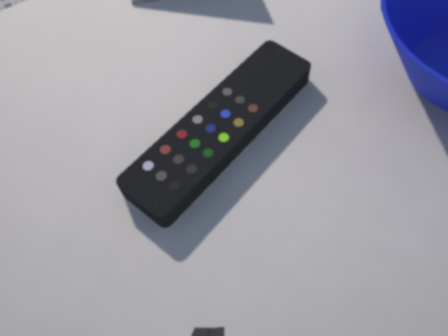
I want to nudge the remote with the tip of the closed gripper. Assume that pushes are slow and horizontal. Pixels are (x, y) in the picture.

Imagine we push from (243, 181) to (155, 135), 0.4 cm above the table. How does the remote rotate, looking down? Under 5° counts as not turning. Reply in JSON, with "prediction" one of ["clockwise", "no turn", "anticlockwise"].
{"prediction": "clockwise"}
